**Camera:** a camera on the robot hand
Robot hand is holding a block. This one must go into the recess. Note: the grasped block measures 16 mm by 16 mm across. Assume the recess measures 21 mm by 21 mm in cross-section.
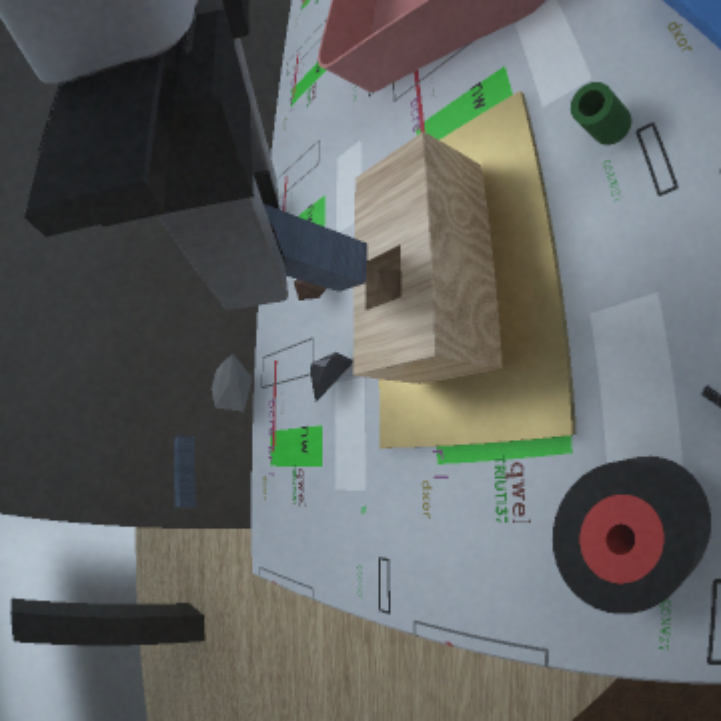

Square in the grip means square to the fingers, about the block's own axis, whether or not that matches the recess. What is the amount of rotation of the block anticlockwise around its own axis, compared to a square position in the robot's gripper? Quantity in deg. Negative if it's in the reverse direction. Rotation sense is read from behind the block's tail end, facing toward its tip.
-12

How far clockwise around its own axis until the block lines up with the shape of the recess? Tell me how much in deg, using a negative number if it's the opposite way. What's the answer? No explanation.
-3

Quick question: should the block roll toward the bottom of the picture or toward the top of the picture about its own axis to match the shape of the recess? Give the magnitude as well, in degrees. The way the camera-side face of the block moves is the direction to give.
3° up

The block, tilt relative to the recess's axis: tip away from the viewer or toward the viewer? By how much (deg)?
1° away

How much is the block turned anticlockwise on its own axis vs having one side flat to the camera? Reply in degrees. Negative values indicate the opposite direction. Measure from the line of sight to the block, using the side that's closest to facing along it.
+26

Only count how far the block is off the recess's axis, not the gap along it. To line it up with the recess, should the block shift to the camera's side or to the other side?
the camera's side

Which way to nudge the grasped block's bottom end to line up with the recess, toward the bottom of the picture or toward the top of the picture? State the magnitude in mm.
0.5 mm down

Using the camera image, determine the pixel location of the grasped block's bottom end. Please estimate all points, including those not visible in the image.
[354, 268]

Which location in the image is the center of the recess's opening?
[382, 278]

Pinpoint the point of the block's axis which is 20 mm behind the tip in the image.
[311, 253]

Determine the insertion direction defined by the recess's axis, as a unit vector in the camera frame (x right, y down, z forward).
[0.79, 0.21, 0.58]

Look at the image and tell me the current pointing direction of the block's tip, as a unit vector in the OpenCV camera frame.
[0.76, 0.24, 0.60]

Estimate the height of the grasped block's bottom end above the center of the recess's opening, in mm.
8.9

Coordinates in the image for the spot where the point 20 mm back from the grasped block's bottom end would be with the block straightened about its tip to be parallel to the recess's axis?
[310, 255]

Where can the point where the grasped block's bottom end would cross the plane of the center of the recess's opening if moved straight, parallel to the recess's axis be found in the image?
[371, 273]

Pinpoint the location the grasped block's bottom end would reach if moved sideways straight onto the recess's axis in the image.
[364, 272]
